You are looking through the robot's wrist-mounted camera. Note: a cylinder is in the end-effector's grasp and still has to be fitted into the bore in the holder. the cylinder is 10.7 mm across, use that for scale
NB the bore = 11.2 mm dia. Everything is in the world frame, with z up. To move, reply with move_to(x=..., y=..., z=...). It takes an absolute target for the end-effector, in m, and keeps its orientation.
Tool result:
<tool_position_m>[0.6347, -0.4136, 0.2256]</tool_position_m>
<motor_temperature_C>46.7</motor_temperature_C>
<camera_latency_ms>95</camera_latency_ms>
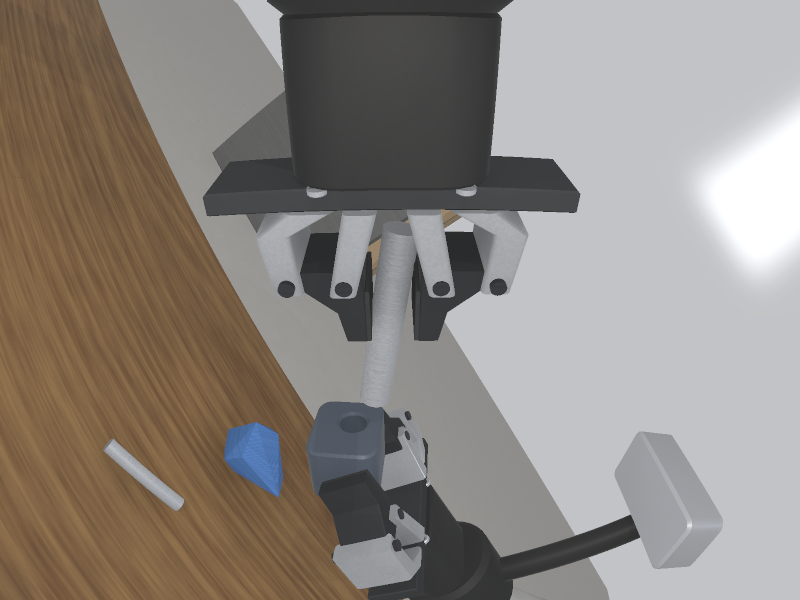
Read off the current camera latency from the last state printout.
95 ms
